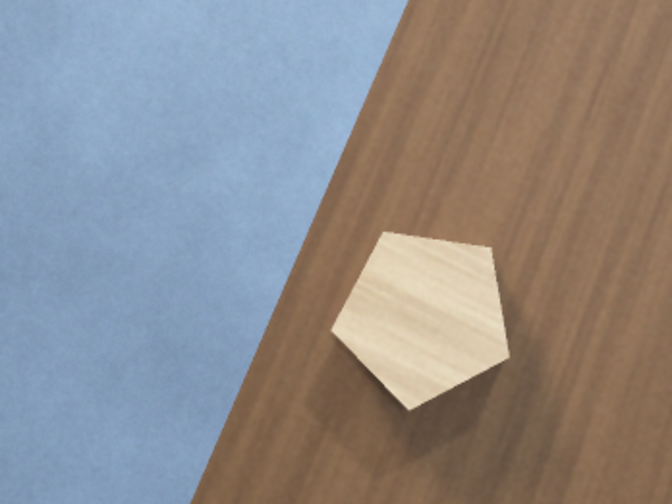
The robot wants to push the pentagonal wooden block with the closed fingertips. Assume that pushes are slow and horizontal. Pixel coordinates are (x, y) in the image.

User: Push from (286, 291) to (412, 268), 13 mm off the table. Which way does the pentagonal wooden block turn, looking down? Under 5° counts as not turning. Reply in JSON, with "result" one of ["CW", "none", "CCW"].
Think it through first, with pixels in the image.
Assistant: In the image, it goes mostly right.
The center of mass is at (427, 315).
The push's line passes above the center of mass.
Pushing right, above the center of mass, turns it clockwise.
Answer: {"result": "CW"}
